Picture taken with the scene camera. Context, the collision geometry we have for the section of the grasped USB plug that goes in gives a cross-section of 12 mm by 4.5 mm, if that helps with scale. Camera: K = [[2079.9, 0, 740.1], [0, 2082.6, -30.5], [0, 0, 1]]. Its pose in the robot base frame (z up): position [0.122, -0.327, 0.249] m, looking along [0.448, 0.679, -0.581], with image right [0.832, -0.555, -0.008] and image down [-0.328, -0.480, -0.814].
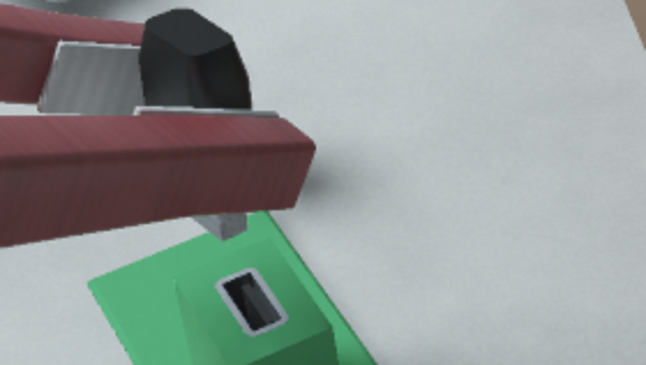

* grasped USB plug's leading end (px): (213, 219)
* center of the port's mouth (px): (251, 301)
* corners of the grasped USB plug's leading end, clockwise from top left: (177, 209), (204, 197), (249, 230), (222, 243)
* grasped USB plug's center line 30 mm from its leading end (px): (189, 40)
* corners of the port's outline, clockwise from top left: (221, 284), (250, 272), (282, 319), (252, 332)
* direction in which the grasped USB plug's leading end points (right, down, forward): [-0.01, 0.89, 0.46]
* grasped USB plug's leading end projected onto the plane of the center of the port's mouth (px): (230, 302)
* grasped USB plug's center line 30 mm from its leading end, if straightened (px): (179, 57)
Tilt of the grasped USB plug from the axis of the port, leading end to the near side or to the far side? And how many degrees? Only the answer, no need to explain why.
near side, 7°
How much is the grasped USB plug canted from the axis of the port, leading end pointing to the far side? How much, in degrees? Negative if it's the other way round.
-7
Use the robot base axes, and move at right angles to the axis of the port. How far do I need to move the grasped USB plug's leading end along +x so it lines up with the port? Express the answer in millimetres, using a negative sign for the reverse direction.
2.7
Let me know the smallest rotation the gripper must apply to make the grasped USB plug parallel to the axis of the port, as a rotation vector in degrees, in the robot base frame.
[6, -5, 0]
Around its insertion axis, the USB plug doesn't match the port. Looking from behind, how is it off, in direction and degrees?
Counter-clockwise by 11°
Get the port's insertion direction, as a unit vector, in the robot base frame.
[0.00, 0.00, -1.00]
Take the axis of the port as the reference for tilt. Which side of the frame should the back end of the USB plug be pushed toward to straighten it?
Left
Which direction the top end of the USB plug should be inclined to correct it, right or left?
It should be inclined to the left.
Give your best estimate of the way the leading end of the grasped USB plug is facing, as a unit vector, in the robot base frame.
[-0.09, -0.10, -0.99]
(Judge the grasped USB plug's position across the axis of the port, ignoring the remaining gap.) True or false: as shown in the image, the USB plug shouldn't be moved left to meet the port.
True
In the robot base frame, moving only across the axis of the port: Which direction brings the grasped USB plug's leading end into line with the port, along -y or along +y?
-y
